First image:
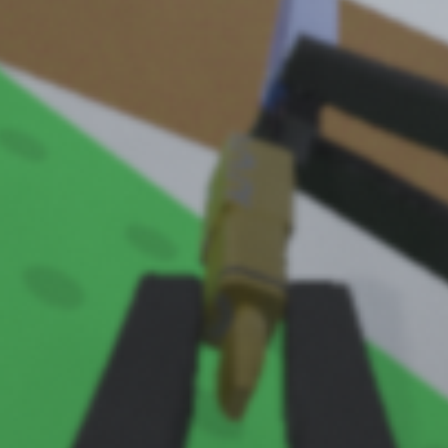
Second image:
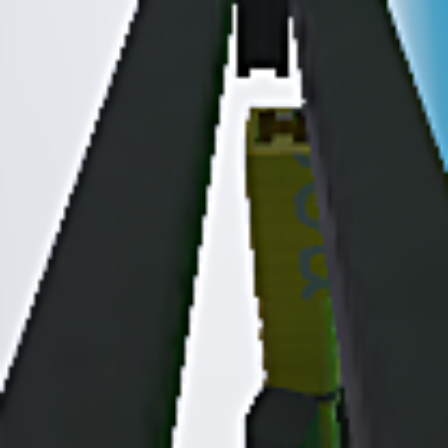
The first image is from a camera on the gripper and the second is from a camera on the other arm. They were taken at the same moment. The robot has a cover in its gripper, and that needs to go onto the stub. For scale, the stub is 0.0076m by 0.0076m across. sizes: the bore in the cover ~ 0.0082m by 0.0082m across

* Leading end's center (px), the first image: [250, 170]
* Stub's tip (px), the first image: [293, 138]
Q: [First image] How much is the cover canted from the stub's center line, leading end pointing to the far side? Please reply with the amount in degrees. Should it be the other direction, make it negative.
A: -5.5
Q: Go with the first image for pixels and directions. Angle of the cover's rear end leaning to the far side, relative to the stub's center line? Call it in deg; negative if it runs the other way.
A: 5.5
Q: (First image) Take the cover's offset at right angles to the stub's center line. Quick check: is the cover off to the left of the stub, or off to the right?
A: It's off to the left.
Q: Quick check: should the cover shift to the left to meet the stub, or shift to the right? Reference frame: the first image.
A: It should shift to the right.
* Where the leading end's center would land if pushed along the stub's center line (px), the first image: [256, 139]
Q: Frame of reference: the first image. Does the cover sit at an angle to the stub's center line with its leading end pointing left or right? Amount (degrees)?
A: 3.3° left
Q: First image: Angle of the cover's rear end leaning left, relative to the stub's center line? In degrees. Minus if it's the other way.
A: -3.3
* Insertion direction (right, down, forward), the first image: [0.07, -0.18, 0.98]
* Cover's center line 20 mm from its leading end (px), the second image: [292, 243]
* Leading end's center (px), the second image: [283, 127]
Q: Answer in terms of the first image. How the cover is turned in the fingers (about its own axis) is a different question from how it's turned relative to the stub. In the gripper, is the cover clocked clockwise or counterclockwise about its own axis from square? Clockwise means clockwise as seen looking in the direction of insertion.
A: Clockwise
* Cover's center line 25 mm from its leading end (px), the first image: [246, 245]
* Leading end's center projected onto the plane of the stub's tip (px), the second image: [283, 34]
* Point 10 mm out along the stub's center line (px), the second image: [262, 119]
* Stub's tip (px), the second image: [262, 60]
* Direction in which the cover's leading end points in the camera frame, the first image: [0.02, -0.28, 0.96]
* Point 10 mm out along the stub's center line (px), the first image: [291, 157]
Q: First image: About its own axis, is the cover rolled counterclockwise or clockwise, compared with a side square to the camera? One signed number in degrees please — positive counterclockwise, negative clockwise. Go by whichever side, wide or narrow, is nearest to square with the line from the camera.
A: -18.8
